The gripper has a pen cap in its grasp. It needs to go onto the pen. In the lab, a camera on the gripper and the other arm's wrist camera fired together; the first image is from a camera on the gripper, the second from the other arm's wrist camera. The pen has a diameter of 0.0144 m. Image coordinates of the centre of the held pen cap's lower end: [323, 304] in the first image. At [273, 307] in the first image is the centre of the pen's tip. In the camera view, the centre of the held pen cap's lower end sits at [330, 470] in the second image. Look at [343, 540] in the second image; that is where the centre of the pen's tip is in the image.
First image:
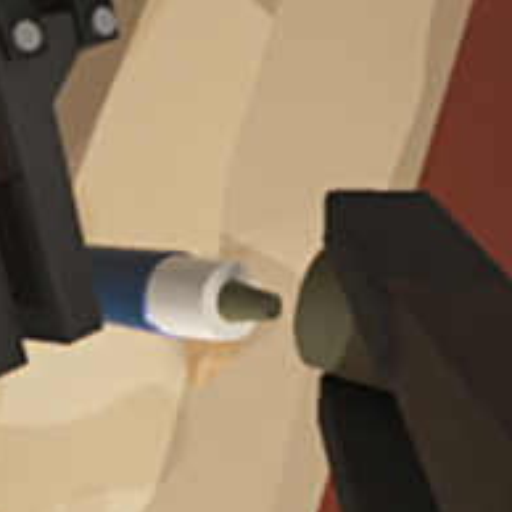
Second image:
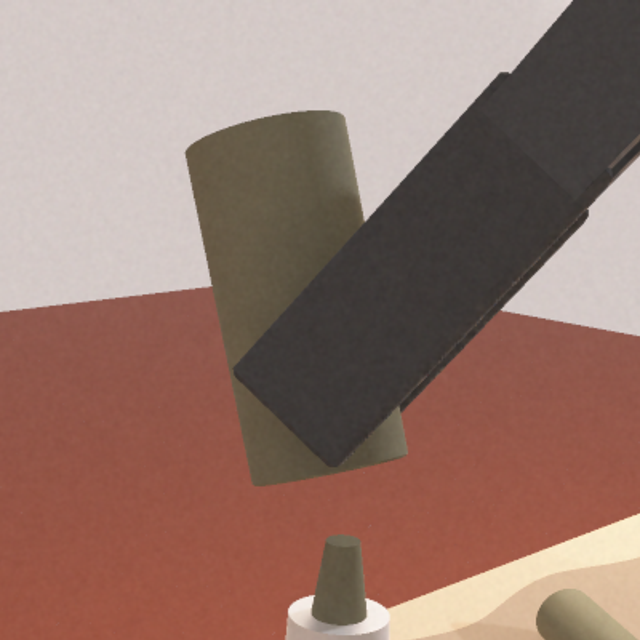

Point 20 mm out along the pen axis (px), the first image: [370, 320]
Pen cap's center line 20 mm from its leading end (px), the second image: [297, 306]
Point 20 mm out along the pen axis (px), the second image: [352, 382]
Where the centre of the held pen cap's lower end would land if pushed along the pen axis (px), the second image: [326, 541]
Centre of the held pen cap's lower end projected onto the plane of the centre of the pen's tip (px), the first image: [281, 298]

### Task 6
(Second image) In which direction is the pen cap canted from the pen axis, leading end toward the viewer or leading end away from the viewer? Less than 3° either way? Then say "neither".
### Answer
Toward

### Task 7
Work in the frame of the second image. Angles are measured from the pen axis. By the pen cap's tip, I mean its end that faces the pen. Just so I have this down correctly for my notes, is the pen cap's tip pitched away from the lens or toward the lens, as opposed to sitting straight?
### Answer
Toward

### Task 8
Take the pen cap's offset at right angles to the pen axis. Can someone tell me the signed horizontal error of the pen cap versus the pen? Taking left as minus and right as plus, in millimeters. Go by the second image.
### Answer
-2.1 mm

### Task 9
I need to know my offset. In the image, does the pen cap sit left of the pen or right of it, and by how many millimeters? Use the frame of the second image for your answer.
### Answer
Left of it, 2.1 mm

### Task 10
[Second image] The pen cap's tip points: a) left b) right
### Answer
b

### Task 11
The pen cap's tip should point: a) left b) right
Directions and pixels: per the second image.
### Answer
a

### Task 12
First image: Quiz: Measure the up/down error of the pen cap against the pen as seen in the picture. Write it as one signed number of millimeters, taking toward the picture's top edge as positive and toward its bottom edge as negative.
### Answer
+1.5 mm

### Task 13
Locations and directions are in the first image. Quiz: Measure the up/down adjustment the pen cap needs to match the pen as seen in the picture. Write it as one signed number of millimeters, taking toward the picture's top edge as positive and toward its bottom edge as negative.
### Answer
-1.5 mm
